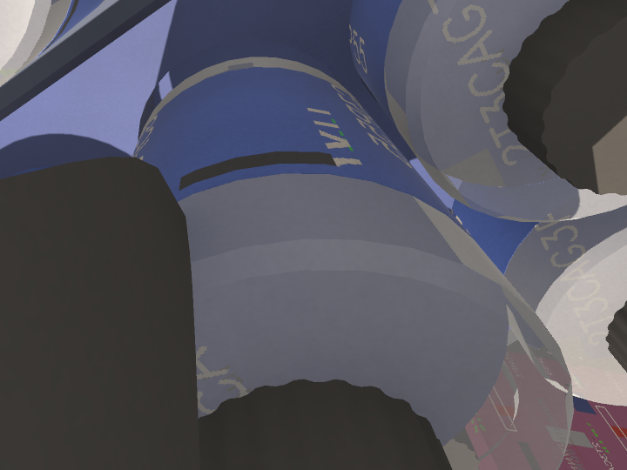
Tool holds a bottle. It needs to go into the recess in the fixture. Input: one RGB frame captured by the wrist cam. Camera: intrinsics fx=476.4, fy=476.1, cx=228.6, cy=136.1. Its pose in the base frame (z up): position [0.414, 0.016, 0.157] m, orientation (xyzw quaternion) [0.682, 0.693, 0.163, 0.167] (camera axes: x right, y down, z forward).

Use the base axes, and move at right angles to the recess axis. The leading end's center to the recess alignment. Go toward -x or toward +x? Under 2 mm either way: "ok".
ok
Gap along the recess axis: 15.1 mm

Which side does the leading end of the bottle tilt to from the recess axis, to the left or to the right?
Left

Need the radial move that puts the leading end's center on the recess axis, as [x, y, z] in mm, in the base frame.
[0.6, -1.7, 0.0]
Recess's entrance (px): [248, 148]

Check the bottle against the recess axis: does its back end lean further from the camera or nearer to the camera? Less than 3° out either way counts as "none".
Nearer
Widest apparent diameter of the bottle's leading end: 226 px
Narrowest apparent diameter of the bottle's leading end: 200 px
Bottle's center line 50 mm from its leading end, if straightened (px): [268, 322]
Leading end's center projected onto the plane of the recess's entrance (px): [254, 146]
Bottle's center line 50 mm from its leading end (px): [277, 307]
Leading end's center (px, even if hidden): [256, 173]
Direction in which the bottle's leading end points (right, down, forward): [-0.02, -0.39, 0.92]

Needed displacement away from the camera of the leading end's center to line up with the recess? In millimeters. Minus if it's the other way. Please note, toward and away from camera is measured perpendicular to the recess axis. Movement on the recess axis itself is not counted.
0.4

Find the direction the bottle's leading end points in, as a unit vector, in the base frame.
[0.07, -0.03, -1.00]
